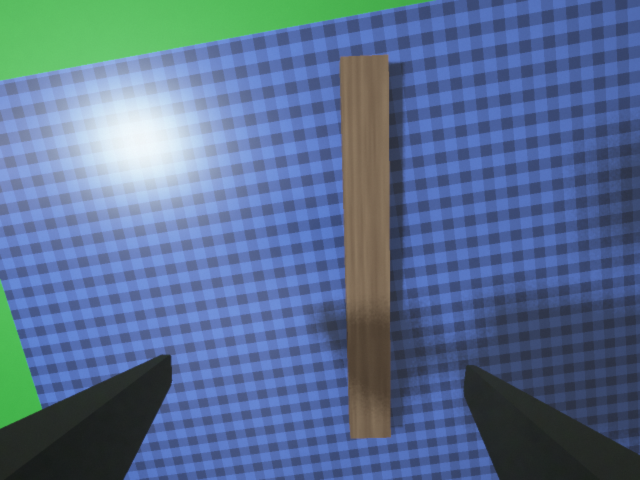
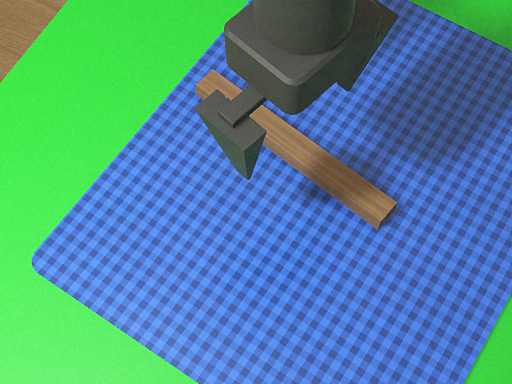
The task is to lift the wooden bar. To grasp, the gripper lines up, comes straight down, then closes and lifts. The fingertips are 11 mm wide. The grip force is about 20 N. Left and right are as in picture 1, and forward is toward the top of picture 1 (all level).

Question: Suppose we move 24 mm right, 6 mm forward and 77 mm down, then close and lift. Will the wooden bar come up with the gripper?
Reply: Yes.

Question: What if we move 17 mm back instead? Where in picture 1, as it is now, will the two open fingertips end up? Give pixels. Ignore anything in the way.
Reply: [175, 413] and [461, 424]

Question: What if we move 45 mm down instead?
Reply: [209, 317] and [430, 325]
